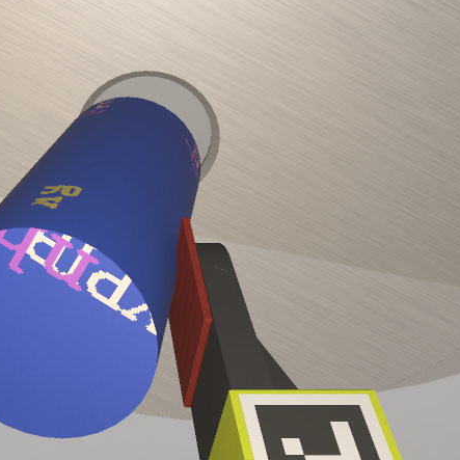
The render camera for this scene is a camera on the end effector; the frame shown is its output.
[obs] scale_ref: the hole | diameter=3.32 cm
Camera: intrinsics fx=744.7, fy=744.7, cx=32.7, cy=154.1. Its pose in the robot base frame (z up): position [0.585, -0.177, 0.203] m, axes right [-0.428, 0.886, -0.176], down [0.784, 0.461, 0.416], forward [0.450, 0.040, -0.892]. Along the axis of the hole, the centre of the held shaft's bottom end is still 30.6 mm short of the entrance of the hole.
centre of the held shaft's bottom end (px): [128, 165]
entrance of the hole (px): [146, 138]
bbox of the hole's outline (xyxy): [83, 78, 211, 194]
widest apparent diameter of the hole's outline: 128 px
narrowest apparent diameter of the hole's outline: 116 px
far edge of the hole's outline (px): [139, 194]
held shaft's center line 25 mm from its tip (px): [107, 206]
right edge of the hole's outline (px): [210, 146]
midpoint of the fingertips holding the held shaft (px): [62, 262]
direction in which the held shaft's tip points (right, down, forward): [0.28, -0.30, 0.91]
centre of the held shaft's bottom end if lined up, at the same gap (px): [140, 193]
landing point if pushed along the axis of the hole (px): [135, 114]
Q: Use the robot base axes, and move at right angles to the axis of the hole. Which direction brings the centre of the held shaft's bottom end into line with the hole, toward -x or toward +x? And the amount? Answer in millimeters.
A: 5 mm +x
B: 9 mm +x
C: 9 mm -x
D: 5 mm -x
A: A
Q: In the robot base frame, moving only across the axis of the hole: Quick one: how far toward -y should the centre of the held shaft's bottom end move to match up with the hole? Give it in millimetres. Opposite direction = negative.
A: -6
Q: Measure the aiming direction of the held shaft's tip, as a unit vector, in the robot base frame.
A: [0.06, 0.15, -0.99]
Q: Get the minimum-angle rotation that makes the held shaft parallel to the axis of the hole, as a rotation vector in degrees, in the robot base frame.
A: [-8, 3, 0]
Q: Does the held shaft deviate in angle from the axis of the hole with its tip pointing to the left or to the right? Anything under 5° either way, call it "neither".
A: right
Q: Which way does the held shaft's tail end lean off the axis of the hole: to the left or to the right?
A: left
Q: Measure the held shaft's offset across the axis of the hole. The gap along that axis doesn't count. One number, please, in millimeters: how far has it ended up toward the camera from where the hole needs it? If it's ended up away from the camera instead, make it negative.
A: +6 mm
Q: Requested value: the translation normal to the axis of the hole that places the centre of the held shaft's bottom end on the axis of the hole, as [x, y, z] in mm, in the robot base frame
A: [4.5, 5.6, 0.0]
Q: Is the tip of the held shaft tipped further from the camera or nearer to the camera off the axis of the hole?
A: further
